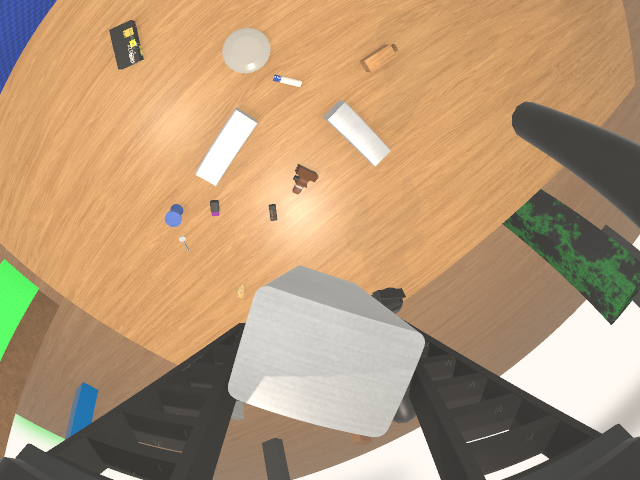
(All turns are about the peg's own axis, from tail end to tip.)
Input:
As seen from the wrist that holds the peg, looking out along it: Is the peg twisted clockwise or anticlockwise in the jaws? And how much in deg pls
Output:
Clockwise, 20 degrees
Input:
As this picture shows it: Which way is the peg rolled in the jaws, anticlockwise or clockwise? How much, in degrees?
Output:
Clockwise, 20 degrees
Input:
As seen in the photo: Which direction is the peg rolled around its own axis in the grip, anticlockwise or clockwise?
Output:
Clockwise
